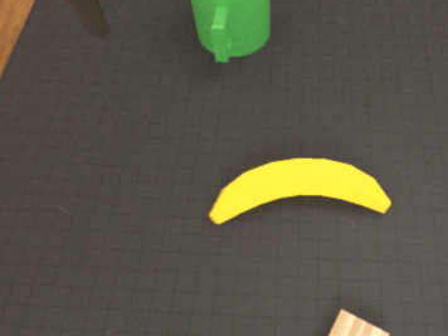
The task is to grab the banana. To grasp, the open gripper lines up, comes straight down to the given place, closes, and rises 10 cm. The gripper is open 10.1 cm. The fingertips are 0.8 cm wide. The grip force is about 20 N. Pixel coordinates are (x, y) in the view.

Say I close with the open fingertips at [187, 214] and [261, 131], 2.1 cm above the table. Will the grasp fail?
Yes.
